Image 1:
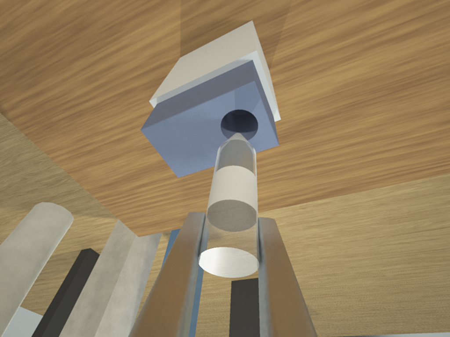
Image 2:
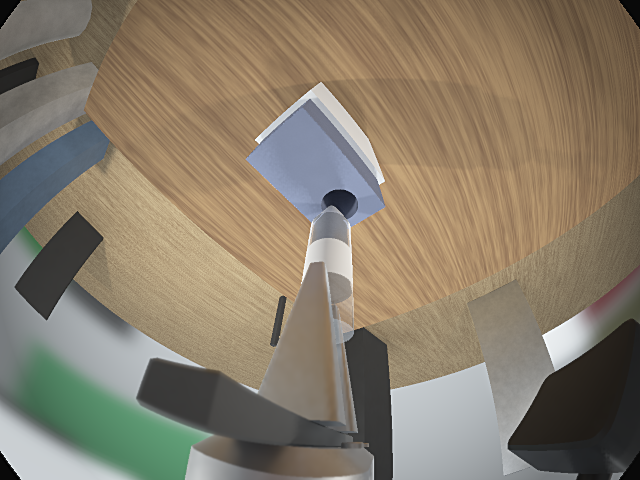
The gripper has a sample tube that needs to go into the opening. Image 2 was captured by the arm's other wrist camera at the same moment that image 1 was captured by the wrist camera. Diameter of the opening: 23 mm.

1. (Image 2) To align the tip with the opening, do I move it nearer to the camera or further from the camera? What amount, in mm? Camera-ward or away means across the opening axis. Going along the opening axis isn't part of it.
nearer, 0.6 mm
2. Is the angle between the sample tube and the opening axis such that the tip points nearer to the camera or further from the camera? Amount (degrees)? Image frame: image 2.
further, 1 degree
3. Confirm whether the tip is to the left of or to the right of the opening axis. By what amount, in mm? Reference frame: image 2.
left, 4.8 mm
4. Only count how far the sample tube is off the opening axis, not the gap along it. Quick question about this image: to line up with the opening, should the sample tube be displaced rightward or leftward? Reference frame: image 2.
It should be displaced rightward.
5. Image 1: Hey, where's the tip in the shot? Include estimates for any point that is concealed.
[238, 136]
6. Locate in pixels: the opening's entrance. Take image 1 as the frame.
[239, 126]
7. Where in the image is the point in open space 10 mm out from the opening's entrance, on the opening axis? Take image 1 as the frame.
[239, 135]
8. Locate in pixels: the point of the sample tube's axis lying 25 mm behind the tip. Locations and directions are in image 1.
[236, 162]
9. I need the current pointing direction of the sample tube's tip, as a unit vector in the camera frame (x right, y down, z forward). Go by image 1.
[0.08, -0.65, 0.75]
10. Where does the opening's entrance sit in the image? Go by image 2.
[339, 205]
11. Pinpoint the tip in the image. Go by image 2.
[331, 209]
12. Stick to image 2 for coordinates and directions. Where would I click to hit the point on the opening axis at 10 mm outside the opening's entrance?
[339, 214]
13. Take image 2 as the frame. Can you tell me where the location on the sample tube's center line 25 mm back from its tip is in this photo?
[330, 235]
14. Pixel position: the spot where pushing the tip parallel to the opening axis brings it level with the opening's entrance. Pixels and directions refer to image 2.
[331, 206]
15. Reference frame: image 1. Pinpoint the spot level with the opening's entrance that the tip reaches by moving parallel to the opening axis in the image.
[238, 133]
